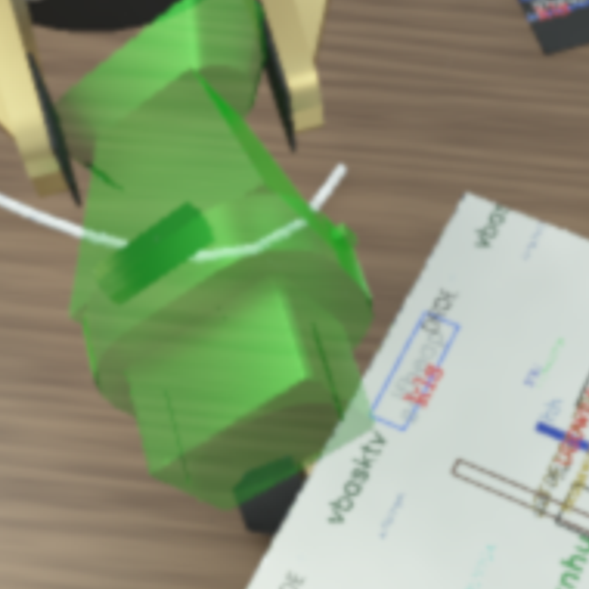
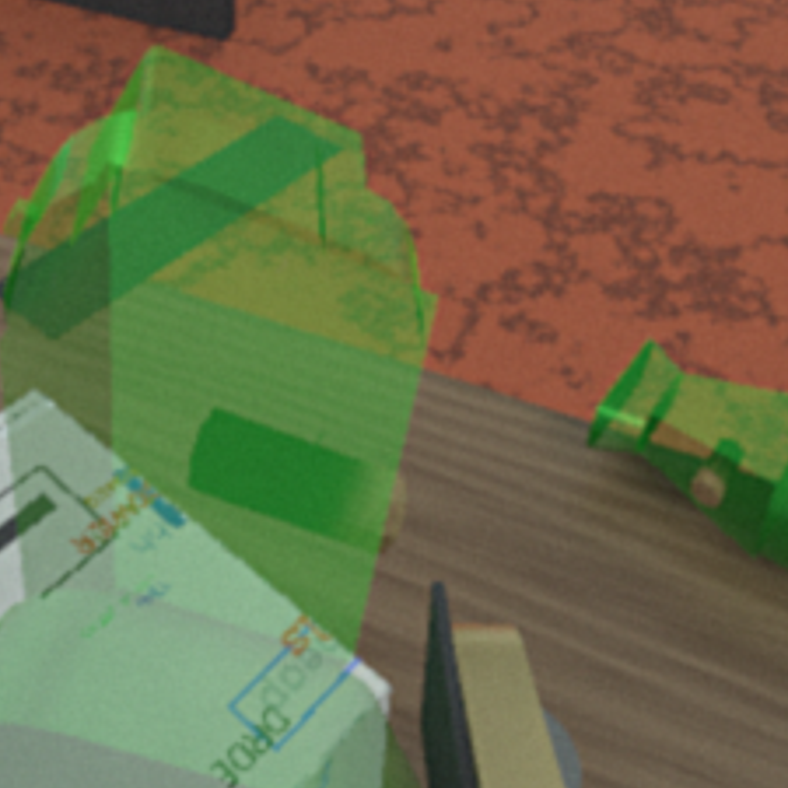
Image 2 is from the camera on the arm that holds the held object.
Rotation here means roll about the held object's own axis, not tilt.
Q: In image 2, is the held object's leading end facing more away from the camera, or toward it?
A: away
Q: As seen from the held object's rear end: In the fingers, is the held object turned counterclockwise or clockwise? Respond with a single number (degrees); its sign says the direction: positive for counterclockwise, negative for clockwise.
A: -27
